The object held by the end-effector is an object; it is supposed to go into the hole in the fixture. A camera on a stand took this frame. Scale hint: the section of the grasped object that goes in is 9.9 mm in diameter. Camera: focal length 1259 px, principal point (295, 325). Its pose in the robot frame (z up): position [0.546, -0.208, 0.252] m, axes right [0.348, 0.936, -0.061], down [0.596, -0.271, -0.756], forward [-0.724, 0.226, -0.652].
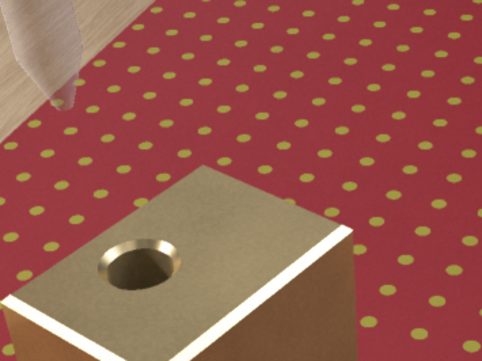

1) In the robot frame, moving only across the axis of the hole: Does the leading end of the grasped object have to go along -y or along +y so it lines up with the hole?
+y
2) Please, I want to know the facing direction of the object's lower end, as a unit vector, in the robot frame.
[0.12, 0.04, -0.99]
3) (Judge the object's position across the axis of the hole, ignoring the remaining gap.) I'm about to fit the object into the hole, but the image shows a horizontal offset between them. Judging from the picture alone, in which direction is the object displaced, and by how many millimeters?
Left, 6.7 mm.
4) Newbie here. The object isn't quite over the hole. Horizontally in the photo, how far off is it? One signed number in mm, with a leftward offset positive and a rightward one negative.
+6.7 mm
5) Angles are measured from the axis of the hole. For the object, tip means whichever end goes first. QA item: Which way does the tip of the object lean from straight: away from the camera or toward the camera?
The tip leans 7° toward the camera.
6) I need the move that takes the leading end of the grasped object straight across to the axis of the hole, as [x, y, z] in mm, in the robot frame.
[-4.1, 7.4, 0.0]
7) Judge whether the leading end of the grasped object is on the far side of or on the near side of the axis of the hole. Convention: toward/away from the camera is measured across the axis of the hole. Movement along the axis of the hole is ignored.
Near side
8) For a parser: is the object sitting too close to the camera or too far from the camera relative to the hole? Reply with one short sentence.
It is too close to the camera.
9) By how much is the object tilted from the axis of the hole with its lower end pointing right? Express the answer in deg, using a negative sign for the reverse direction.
3
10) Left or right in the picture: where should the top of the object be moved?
Right
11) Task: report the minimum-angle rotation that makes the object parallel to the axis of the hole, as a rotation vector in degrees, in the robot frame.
[-3, 7, 0]
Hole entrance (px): (139, 263)
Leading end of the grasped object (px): (65, 107)
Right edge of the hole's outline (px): (173, 257)
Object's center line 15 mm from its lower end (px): (38, 11)
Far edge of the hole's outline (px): (134, 244)
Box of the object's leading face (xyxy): [56, 103, 73, 110]
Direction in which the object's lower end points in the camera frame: [0.14, 0.81, 0.57]
